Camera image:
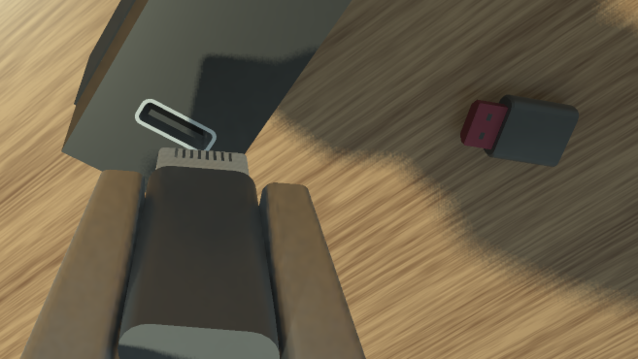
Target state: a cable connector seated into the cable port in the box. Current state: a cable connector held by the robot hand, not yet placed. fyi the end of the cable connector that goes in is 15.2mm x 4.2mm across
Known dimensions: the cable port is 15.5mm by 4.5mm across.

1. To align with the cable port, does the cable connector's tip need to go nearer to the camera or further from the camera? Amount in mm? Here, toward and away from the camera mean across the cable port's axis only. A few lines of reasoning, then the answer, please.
Tip at (202, 160), cable port at (176, 126)
Gap along the axis ≈ 19.1 mm
Pushed straight in, it lands at (197, 115)
Its miss has a component of 10.6 px nearer to the camera
Scale that way ≈ 4.51 px/mm
Offset = 10.6 / 4.51 = 2.4 mm
=> 2.4 mm further
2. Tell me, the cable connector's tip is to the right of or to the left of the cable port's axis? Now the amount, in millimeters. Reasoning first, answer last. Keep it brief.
Tip at (202, 160), cable port at (176, 126)
Gap along the axis ≈ 19.1 mm
Pushed straight in, it lands at (197, 115)
Its miss has a component of 22.5 px to the right
Scale that way ≈ 4.98 px/mm
Offset = 22.5 / 4.98 = 4.5 mm
=> 4.5 mm right
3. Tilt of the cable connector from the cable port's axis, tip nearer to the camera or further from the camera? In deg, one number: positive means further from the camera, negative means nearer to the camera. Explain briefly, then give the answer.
If it were straight, the cable connector would be seen about 29° from end-on
It's seen about 25° from end-on
Its tail end leans 29 - 25 = 4° nearer to the camera, so its tip points further from the camera
=> 4
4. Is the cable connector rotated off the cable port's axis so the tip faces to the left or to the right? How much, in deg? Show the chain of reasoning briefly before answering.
Tip at (202, 160)
30 mm back along its center line: (200, 258)
If it were straight, that would be at (213, 270)
The difference has a component of 12.0 px to the left
At about 7.64 px/mm, that's 12.0 / 7.64 = 1.6 mm
Its tail end leans asin(1.6 / 30) = 3° that way, so its tip points to the right
=> 3° right
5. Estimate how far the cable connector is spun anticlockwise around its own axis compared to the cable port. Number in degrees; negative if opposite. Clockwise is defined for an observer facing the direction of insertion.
26
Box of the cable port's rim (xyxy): [139, 103, 212, 150]
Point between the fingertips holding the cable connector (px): (201, 208)
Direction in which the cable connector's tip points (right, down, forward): [0.03, -0.33, 0.94]
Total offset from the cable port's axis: 5.1 mm
